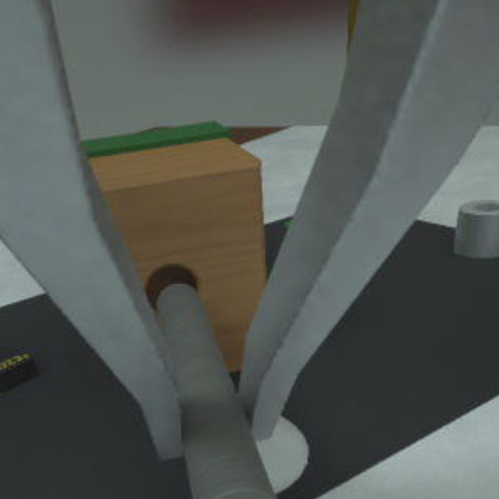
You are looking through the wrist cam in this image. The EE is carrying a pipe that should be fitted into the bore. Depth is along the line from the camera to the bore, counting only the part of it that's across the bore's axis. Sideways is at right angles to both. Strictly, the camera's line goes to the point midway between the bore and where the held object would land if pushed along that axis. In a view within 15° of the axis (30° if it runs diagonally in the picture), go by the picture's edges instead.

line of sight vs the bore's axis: 22°
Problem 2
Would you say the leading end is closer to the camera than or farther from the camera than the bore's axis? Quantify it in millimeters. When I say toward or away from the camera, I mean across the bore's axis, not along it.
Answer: farther, 2.9 mm
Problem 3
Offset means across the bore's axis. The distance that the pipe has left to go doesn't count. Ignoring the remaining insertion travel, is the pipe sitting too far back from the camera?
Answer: Yes.
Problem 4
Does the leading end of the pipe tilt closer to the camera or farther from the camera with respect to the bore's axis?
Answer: farther
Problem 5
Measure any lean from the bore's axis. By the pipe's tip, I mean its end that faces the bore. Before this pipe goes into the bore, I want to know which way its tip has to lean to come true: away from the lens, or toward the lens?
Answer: Toward the lens
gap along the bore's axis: 4.4 mm
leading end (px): (178, 305)
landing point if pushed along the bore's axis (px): (176, 300)
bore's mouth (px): (173, 293)
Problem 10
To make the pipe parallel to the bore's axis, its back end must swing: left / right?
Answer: right
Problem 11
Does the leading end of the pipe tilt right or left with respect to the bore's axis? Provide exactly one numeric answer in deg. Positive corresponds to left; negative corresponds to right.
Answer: -2
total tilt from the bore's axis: 4°
